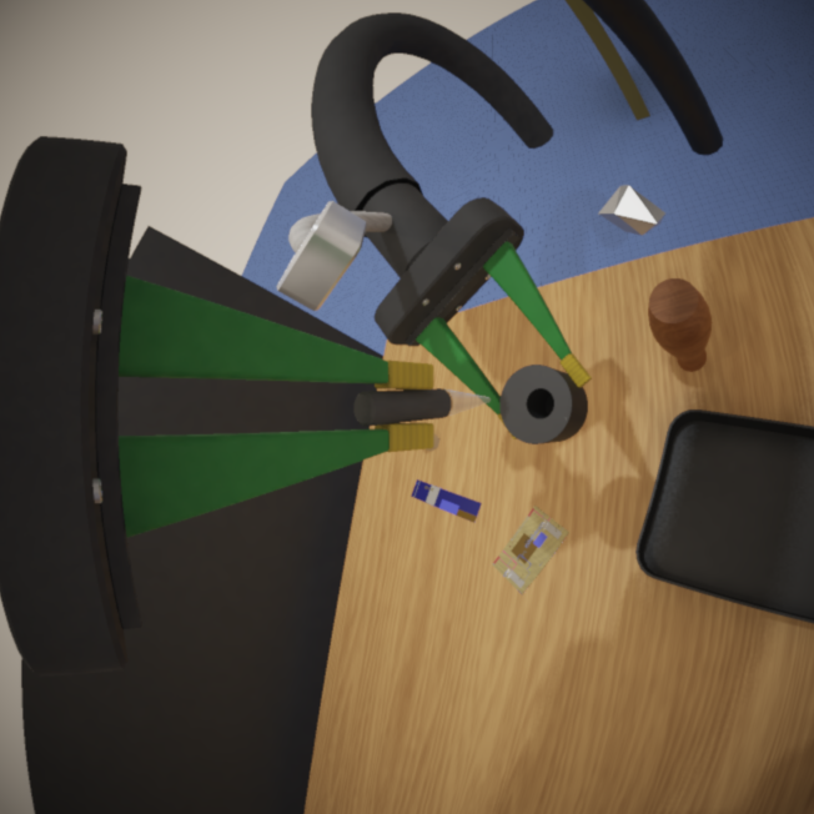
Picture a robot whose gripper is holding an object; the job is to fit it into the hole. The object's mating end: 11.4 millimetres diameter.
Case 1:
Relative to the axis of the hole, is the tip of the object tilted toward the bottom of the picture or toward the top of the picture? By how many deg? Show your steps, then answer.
Tip at (488, 399)
50 mm back along its center line: (406, 405)
If it were straight, that would be at (417, 392)
The difference has a component of 15.2 px toward the bottom of the picture
At about 2.84 px/mm, that's 15.2 / 2.84 = 5.4 mm
Its tail end leans asin(5.4 / 50) = 6° that way, so its tip points toward the top of the picture
Final answer: Up, 6°
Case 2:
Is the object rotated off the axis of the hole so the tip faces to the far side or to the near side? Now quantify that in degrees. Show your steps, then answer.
Tip at (488, 399)
50 mm back along its center line: (406, 405)
If it were straight, that would be at (417, 392)
The difference has a component of 10.2 px to the far side
At about 2.17 px/mm, that's 10.2 / 2.17 = 4.7 mm
Its tail end leans asin(4.7 / 50) = 5° that way, so its tip points to the near side
Final answer: Near side, 5°
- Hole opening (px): (540, 403)
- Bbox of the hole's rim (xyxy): [526, 388, 554, 419]
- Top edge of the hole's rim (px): (541, 388)
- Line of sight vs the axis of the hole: 23°
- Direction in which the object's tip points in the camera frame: [0.74, -0.05, 0.67]
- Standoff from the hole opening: 66.1 mm
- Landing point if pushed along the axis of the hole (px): (543, 405)
